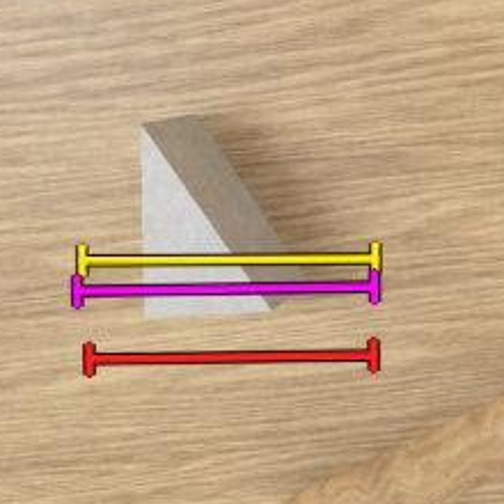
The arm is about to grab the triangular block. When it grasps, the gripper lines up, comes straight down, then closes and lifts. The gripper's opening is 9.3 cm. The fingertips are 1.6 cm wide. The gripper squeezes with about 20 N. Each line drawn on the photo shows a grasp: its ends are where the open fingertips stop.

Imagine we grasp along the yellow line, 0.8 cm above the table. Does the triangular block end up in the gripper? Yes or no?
Yes
